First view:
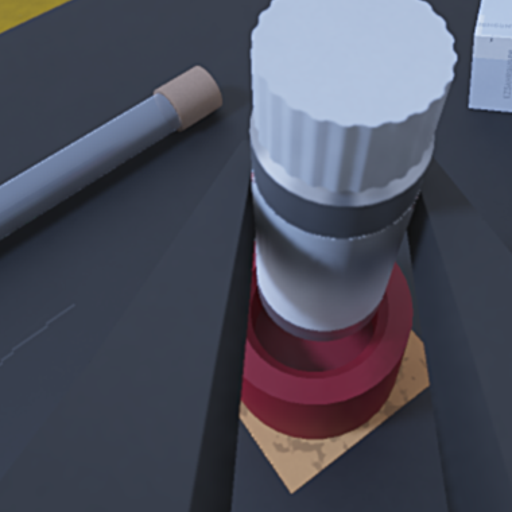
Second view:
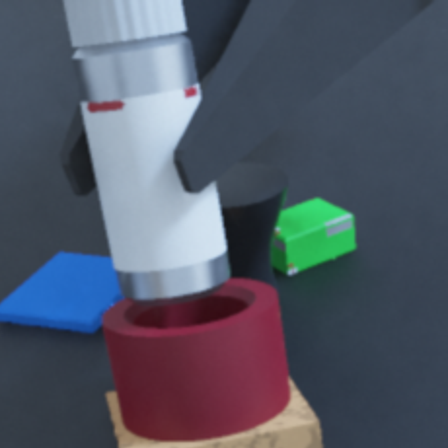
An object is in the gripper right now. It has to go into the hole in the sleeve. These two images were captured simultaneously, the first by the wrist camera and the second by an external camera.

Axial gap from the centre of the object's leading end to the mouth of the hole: 3.5 mm
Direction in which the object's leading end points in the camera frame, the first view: [-0.05, 0.54, 0.84]
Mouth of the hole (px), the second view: (189,305)
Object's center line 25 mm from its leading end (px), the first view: (329,217)
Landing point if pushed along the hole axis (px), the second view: (179,309)
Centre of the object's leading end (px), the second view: (177,293)
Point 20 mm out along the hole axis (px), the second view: (173,209)
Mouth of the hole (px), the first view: (314,305)
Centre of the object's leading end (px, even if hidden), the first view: (320,285)
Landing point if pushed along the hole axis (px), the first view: (320,293)

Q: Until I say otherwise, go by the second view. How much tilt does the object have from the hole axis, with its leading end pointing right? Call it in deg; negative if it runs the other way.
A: 1
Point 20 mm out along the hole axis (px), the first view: (314,251)

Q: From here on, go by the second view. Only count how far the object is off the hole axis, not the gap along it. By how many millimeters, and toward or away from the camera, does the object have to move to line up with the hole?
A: 1.5 mm away from the camera.

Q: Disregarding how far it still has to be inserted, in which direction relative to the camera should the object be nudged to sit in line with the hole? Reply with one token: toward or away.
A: away
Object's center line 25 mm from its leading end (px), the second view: (153,169)

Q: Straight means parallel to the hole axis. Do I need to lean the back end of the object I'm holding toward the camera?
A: Yes.

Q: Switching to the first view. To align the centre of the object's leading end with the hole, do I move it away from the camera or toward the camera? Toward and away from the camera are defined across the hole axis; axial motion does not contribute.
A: Toward

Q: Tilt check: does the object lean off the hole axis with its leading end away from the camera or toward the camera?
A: Away

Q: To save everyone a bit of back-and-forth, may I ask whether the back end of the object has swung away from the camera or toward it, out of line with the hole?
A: Toward
